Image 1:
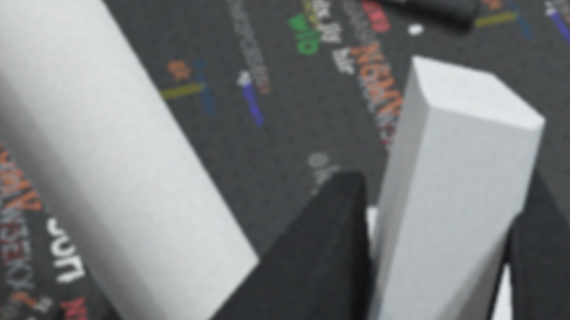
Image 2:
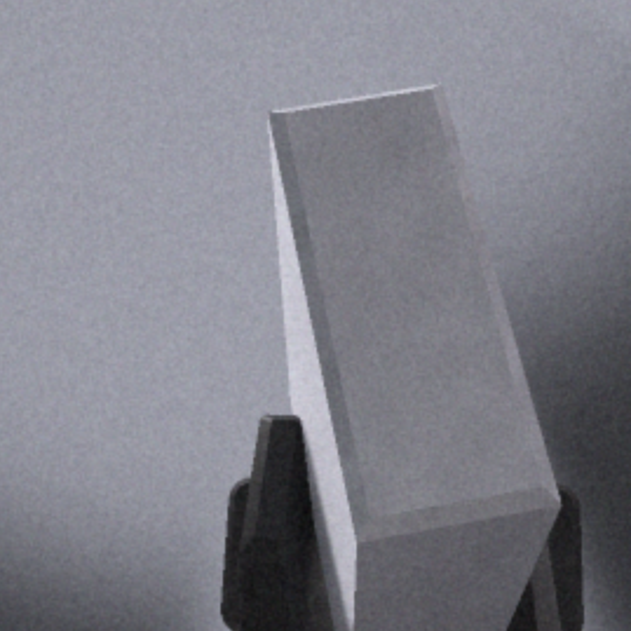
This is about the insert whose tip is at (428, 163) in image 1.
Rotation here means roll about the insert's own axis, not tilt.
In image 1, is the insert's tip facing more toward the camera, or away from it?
Away

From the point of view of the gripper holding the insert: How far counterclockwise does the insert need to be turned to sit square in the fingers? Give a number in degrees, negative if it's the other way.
+15

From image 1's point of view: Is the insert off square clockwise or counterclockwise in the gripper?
Clockwise
